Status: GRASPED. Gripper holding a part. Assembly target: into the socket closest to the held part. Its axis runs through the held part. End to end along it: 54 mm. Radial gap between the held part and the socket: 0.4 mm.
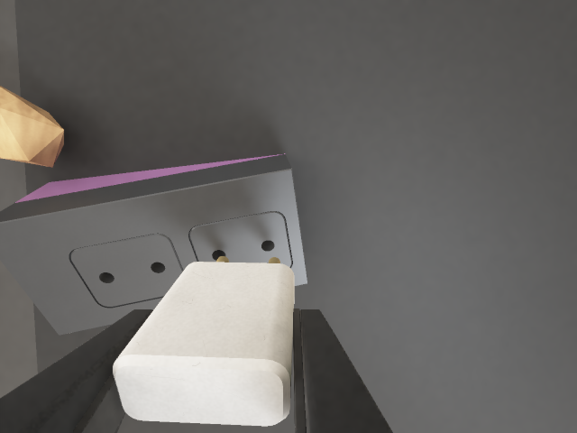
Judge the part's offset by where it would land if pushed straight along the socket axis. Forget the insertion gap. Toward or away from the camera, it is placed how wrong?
Too far away from the camera
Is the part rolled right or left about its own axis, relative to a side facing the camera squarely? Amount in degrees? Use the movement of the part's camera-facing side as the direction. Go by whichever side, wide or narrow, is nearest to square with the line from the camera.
20° left
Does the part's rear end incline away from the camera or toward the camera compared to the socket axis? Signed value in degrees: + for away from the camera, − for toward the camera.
-8
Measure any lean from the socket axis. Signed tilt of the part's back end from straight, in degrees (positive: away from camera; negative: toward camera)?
-8°
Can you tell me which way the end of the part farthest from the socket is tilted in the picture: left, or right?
Left
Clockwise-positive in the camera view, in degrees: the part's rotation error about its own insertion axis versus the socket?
9°
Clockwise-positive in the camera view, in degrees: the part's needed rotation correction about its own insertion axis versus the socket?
-9°
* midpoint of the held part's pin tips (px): (249, 261)
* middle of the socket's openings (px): (243, 250)
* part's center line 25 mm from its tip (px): (233, 303)
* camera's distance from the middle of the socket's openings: 11.1 cm
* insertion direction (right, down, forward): [-0.14, -0.46, 0.88]
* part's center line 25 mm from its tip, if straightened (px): (250, 312)
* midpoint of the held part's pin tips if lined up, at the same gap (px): (243, 258)
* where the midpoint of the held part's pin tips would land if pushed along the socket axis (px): (248, 252)
